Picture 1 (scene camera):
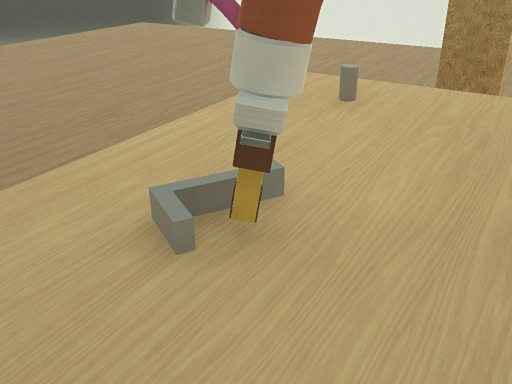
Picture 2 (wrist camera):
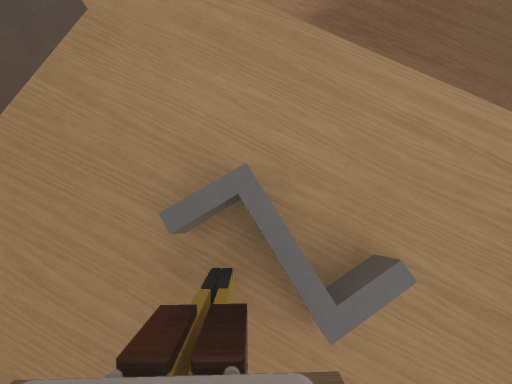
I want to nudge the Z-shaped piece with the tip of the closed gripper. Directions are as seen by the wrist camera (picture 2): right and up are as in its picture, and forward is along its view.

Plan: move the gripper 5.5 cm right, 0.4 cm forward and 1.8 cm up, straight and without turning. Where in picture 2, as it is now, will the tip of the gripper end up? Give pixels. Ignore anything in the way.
(294, 258)

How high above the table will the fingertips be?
1.5 cm

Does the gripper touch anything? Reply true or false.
true
